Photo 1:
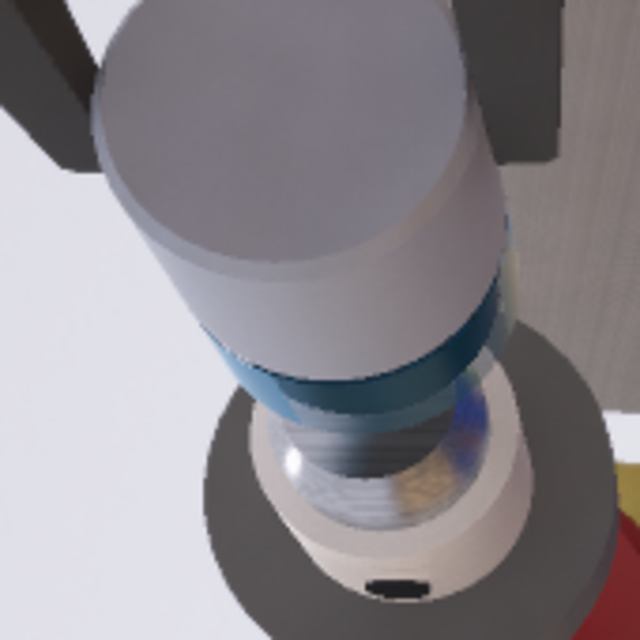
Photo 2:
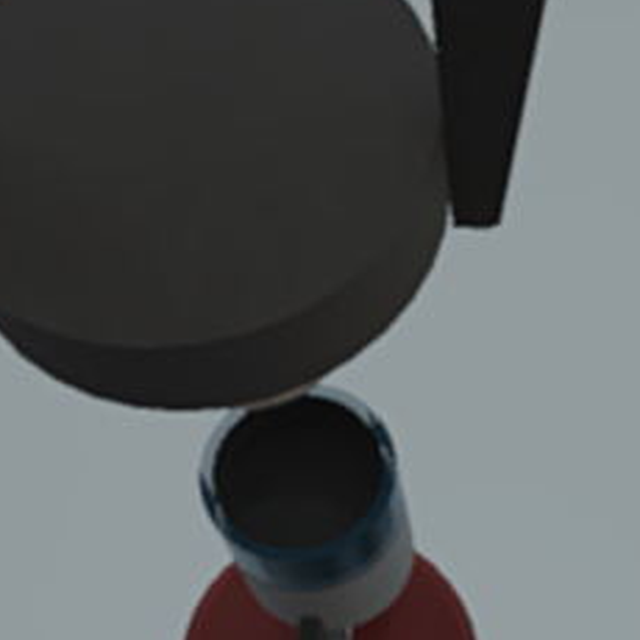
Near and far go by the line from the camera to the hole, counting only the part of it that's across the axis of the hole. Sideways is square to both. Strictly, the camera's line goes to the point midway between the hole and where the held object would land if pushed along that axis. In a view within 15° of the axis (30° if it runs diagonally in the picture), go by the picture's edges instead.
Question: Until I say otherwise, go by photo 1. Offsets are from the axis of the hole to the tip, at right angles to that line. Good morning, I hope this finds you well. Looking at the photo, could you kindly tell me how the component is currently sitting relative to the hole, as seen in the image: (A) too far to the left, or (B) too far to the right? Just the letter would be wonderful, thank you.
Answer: A
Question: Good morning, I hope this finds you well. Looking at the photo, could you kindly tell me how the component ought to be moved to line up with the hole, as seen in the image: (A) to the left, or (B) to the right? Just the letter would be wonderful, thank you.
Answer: B
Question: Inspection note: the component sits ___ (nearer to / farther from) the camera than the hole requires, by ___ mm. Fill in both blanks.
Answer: Farther from, 2.6 mm
